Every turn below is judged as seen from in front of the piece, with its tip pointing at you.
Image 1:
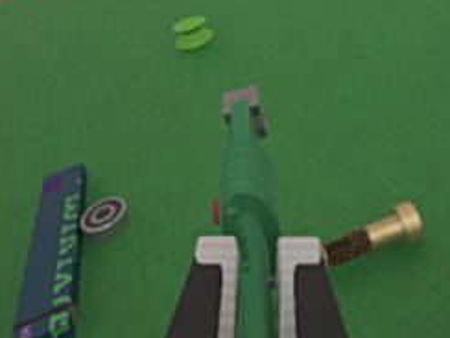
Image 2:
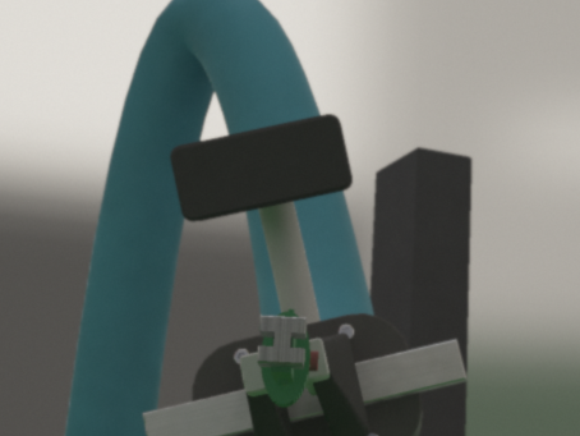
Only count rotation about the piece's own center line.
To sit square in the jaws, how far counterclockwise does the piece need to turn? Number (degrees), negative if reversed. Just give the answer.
16
